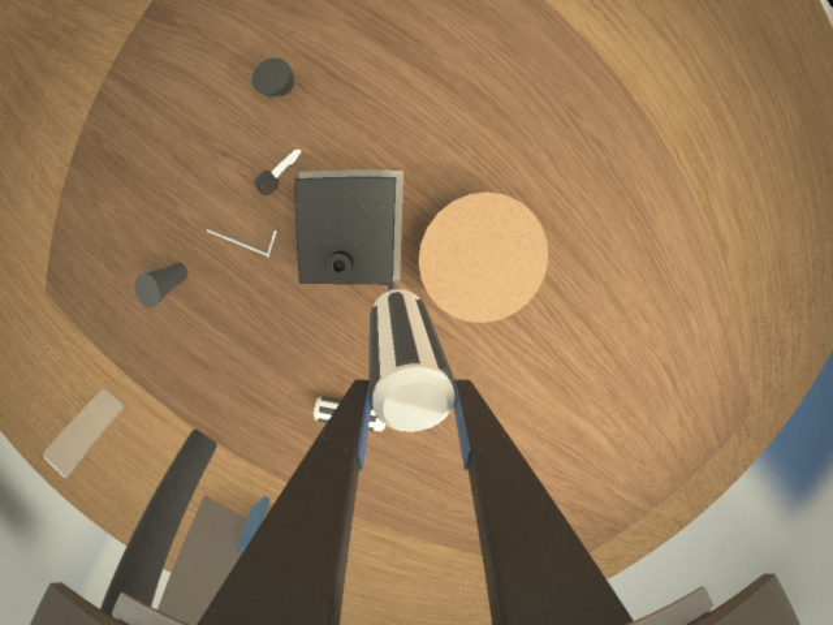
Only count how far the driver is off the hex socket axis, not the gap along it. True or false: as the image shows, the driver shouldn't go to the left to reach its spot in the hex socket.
False
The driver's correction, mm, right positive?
-37.5 mm
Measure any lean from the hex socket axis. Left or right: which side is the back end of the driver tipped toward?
Right
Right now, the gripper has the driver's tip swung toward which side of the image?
Left
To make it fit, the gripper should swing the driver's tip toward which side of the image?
Right
